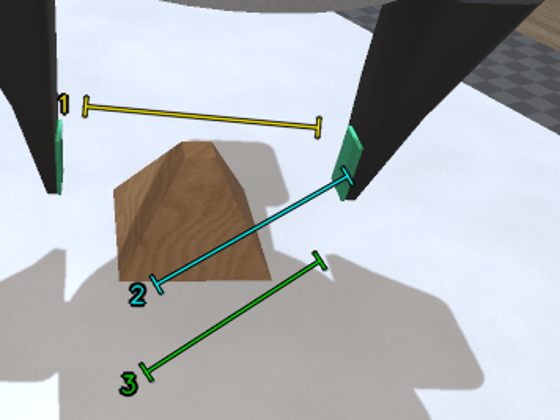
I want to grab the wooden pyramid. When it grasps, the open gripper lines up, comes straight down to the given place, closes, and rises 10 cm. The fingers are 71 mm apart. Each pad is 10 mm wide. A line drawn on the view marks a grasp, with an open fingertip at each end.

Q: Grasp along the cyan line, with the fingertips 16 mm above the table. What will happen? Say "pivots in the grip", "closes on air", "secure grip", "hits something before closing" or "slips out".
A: closes on air
